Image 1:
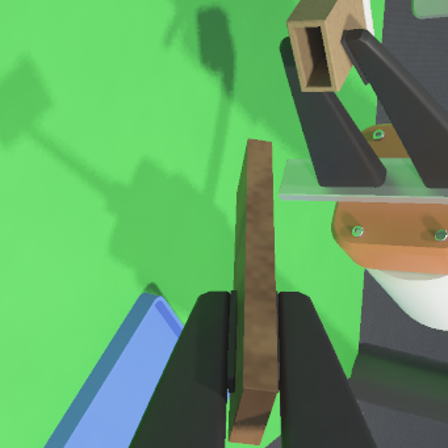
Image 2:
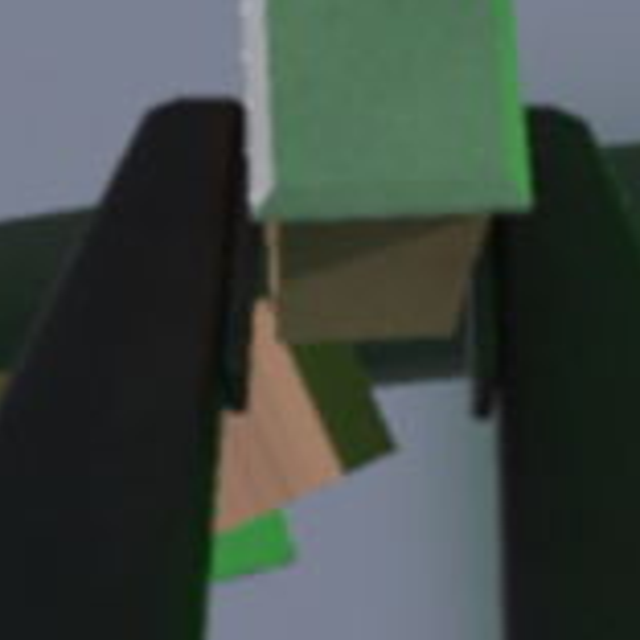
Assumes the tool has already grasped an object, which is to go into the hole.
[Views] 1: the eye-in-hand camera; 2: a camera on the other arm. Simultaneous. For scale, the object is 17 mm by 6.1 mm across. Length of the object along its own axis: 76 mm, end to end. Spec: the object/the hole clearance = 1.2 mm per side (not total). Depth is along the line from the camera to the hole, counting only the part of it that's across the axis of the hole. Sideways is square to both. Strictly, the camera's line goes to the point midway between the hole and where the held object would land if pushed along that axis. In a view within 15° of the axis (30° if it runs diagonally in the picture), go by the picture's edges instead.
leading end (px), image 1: (253, 167)
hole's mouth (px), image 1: (312, 58)
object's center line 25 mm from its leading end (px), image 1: (253, 232)
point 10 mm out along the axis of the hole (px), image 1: (301, 77)
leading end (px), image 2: (332, 374)
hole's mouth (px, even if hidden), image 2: (353, 179)
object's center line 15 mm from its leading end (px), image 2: (268, 410)
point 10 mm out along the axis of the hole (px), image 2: (347, 223)
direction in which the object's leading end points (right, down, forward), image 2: [0.40, -0.35, -0.85]
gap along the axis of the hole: 48.0 mm
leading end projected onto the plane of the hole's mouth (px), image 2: (354, 207)
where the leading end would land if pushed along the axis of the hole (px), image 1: (314, 64)
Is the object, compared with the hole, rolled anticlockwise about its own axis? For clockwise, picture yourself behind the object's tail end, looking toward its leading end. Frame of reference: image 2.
no
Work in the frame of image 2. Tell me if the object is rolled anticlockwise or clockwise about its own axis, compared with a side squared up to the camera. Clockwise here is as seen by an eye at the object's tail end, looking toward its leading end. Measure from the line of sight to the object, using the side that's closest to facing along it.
anticlockwise
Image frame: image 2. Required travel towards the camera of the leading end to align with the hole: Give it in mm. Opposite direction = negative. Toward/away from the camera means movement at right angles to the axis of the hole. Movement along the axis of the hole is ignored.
-2.0
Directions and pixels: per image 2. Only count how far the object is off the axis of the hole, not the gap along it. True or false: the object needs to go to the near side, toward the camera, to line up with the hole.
False
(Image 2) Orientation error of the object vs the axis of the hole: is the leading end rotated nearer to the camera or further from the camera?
further
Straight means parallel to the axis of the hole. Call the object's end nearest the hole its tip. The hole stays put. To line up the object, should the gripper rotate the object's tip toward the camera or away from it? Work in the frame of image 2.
Rotate the tip 3° toward the camera.
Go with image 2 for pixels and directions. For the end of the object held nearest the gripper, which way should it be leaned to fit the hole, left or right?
right
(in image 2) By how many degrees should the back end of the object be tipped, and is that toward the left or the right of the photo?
22°, toward the right.
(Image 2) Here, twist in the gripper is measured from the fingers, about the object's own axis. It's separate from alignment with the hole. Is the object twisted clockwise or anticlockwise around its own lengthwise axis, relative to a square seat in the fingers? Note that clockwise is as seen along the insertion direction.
clockwise
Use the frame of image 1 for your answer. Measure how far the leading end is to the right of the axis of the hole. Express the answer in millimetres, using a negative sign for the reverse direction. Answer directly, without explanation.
1.3
